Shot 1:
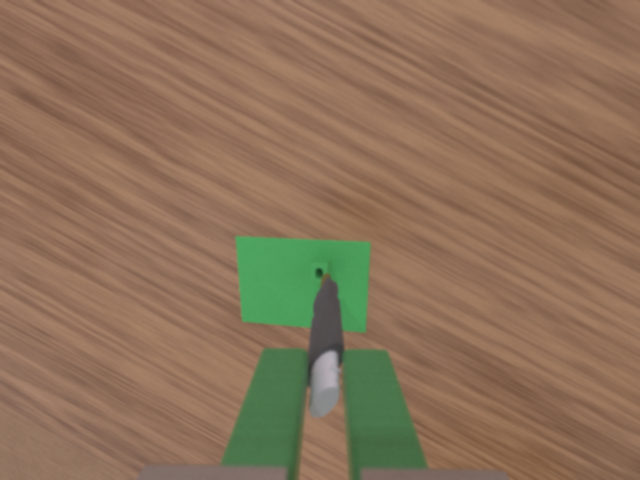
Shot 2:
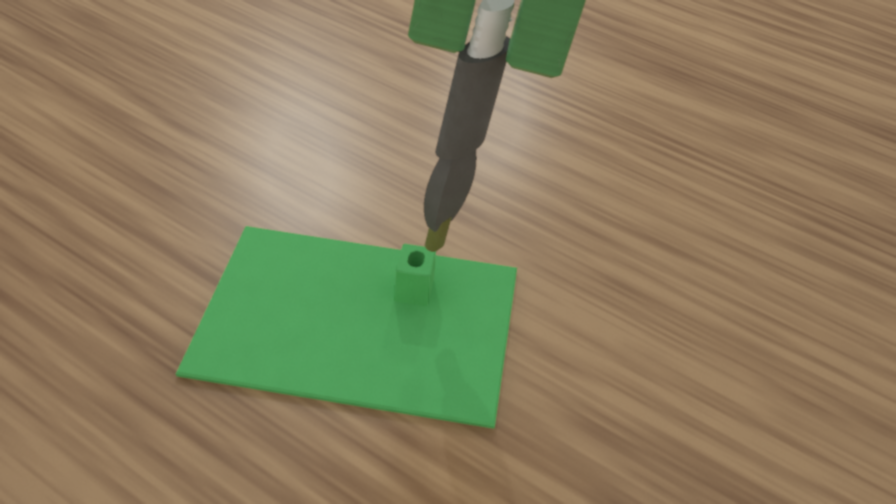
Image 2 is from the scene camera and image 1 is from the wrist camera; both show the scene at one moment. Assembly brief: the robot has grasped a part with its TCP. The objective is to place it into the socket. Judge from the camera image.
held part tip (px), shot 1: (325, 278)
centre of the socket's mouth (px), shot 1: (318, 273)
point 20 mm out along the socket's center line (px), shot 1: (312, 287)
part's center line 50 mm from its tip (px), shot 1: (325, 332)
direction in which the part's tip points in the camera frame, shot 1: [0.01, -0.25, 0.97]
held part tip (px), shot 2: (434, 245)
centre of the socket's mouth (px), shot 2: (416, 258)
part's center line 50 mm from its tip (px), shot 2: (470, 105)
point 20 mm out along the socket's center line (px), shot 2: (419, 206)
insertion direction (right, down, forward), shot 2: [-0.07, 0.74, 0.67]
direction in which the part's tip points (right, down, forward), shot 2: [-0.19, 0.70, 0.68]
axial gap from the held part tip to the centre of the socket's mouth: 6.4 mm
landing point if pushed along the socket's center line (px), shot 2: (433, 261)
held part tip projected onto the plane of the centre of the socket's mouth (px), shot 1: (327, 273)
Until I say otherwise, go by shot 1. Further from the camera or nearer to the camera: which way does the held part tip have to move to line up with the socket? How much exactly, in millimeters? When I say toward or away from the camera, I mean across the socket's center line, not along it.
further, 1.7 mm
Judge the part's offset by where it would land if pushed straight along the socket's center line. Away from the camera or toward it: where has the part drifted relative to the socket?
Toward it
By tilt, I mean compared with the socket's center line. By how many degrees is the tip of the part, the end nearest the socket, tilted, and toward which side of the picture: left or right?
7° to the left
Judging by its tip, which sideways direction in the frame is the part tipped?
Left
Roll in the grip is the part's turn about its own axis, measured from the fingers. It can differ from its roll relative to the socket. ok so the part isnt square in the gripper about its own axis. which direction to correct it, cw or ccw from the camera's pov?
ccw
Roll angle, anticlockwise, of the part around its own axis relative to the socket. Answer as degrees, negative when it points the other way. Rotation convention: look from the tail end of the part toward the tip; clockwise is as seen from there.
-32
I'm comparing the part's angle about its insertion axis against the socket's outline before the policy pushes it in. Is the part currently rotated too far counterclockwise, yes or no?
No.
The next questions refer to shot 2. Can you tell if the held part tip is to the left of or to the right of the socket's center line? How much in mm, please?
right, 4.9 mm
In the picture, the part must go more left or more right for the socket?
More left
